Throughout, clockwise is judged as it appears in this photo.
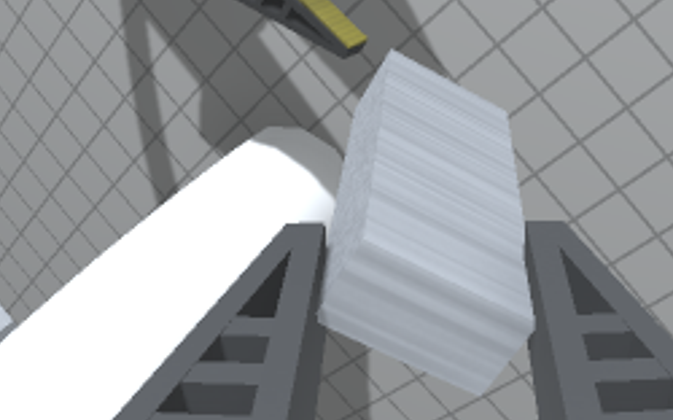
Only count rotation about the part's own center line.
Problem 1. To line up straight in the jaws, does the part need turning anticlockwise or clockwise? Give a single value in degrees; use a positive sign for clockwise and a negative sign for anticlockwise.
-30
